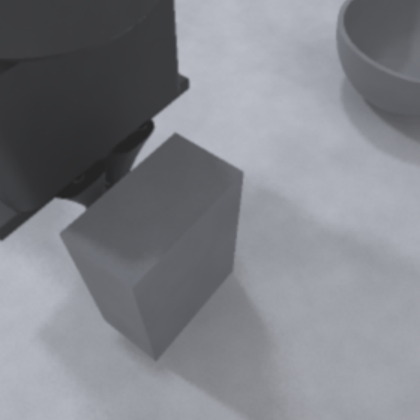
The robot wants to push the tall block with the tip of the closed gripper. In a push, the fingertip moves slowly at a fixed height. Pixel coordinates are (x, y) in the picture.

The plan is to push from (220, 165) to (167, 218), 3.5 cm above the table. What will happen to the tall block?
It slides, and turns counterclockwise by about 20° (seen from above).
